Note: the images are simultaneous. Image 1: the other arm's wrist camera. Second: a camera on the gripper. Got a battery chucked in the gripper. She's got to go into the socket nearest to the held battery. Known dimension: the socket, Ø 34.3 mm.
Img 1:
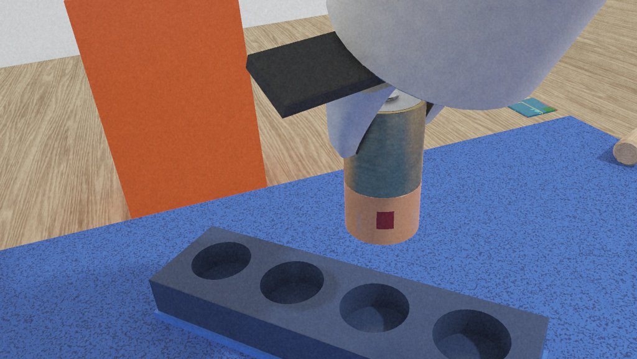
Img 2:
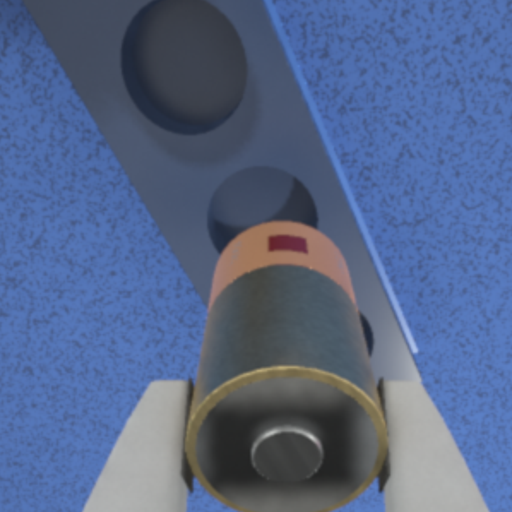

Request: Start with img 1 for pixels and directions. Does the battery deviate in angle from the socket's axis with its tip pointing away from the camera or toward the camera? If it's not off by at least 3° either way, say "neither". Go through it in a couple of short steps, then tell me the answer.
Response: If it were straight, the battery would be seen about 55° from end-on
It's seen about 54° from end-on
Its tail end leans 55 - 54 = 1° toward the camera, so its tip points away from the camera
=> neither
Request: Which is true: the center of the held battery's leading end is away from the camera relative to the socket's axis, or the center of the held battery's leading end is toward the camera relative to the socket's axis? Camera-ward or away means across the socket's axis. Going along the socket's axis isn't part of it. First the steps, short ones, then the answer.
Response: Img 1: tip at (381, 223), socket at (374, 306)
Img 2: tip at (281, 286), socket at (262, 223)
Let g be the gap along the axis, d the offset away from img 1's camera, and s the offset to the right in img 1
s ≈ 5.0 mm
In img 1 it looks 36.5 mm out along the axis: 0.73 g + 0.69 d - 0.01 s = 36.5
In img 2 it looks 14.3 mm out along the axis: 0.31 g - 0.8 d + 0.52 s = 14.3
Solving: g = 46.8 mm, d = 3.5 mm
=> Away
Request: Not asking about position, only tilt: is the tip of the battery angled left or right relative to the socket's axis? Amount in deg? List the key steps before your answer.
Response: Tip at (381, 223)
50 mm back along its center line: (383, 121)
If it were straight, that would be at (378, 120)
The difference has a component of 5.5 px right
At about 2.5 px/mm, that's 5.5 / 2.5 = 2.2 mm
Its tail end leans asin(2.2 / 50) = 3° that way, so its tip points left
=> Left, 3°
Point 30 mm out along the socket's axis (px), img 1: (371, 257)
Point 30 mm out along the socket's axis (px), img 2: (259, 258)
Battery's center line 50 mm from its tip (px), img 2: (285, 411)
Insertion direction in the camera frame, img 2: [0.00, -0.53, 0.85]
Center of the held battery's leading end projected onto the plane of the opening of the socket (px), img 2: (282, 224)
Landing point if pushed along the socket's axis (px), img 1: (384, 301)
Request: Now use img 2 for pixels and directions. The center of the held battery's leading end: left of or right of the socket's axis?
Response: Right
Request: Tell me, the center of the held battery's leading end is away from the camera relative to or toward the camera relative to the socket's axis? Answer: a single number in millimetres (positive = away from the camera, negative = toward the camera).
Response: 0.1
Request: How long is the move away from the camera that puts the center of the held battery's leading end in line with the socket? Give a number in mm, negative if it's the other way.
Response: -0.1
